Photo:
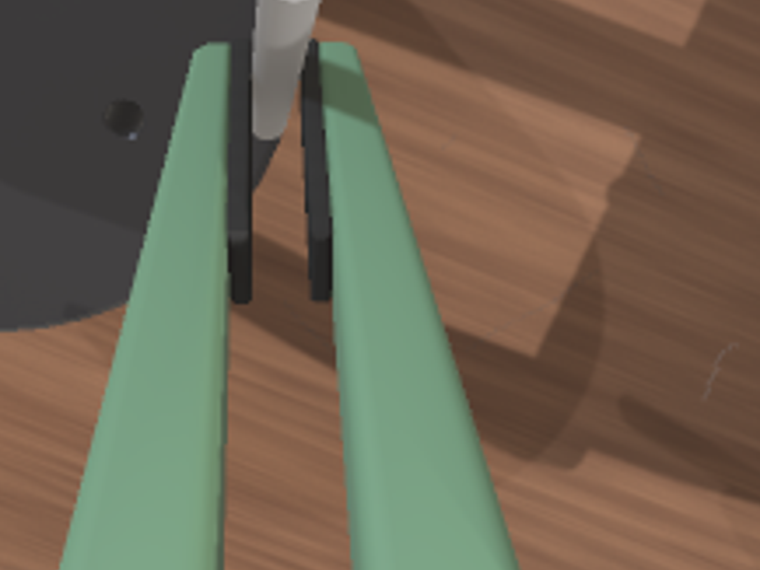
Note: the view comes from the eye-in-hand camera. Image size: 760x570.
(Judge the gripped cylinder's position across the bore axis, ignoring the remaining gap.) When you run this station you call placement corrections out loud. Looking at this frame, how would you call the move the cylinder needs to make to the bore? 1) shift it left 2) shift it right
1

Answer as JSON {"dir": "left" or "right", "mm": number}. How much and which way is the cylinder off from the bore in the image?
{"dir": "right", "mm": 16.2}

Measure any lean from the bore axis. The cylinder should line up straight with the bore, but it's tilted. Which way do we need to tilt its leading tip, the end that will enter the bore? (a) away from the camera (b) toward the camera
b

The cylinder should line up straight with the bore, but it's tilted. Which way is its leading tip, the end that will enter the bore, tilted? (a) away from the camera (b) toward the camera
a

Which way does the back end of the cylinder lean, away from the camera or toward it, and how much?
Toward the camera, 34 degrees.

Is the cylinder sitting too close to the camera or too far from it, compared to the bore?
Too close
